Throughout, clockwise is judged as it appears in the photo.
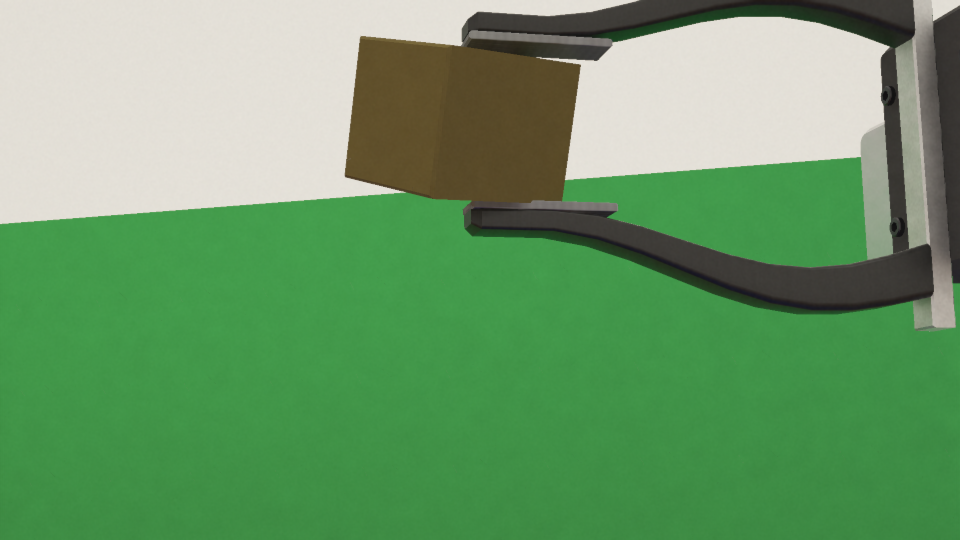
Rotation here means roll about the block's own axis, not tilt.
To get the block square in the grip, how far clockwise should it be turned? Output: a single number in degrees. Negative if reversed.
-18
